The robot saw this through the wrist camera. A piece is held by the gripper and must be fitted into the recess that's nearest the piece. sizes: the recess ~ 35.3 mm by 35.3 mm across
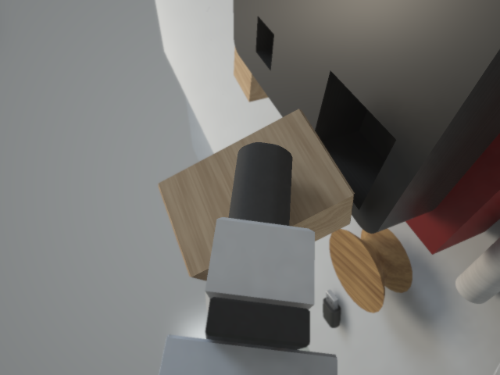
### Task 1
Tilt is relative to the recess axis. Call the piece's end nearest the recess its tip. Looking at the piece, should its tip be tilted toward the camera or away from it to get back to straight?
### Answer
away

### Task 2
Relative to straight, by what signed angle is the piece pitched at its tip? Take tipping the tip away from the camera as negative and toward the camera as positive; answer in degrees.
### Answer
+19°

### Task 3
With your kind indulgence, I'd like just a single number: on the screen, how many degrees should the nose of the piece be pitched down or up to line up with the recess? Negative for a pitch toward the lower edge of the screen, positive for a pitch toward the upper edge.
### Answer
-10°

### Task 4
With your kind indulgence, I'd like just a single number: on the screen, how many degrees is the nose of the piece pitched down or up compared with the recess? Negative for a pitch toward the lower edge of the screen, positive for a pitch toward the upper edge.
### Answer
+10°

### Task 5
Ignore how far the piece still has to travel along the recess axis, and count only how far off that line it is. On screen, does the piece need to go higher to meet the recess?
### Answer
Yes
